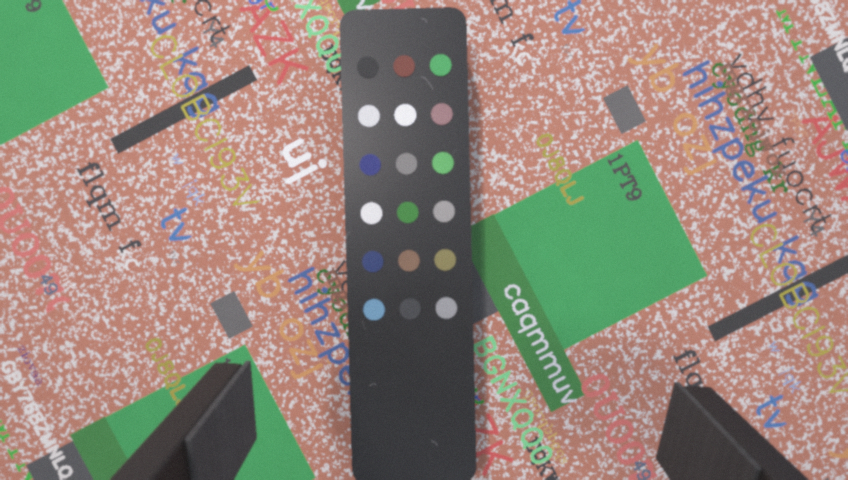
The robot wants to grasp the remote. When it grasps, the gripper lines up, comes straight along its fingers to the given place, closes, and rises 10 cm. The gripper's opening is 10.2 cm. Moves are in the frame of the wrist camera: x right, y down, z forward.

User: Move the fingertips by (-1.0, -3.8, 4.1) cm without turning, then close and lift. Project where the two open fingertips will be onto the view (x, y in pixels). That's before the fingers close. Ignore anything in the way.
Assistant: (276, 245) and (566, 259)

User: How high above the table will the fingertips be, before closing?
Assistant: 0.9 cm

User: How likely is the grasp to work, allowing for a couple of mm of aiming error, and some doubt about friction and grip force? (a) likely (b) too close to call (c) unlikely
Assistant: a
